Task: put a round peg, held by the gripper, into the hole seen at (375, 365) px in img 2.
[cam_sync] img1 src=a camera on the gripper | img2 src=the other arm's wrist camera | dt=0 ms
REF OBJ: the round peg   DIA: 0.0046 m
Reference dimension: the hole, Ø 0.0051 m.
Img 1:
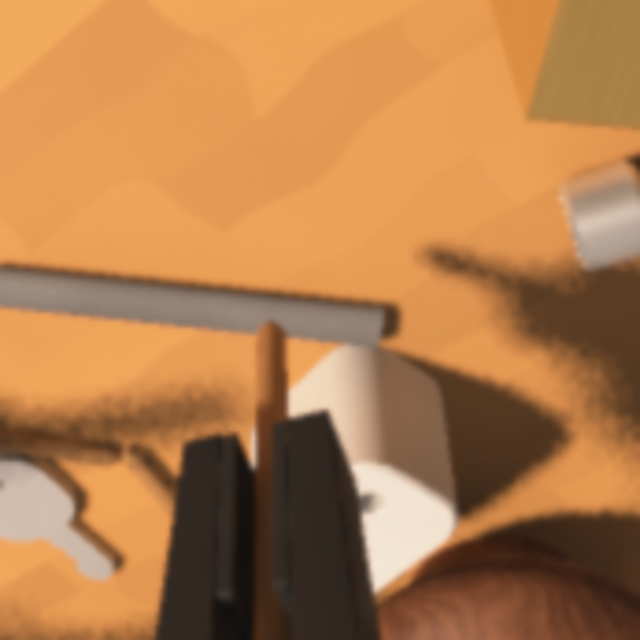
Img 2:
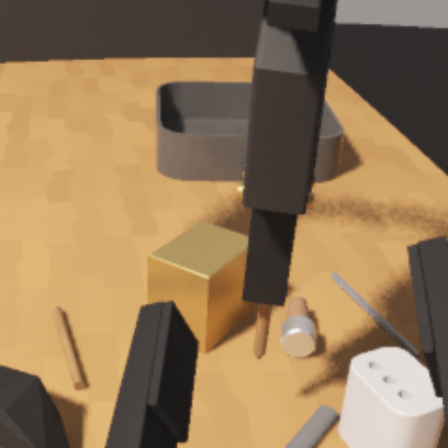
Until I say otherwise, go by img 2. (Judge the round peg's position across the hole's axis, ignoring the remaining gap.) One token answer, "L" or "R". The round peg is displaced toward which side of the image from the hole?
L

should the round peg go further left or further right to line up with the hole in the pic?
further right

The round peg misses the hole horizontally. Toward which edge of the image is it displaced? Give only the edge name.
left
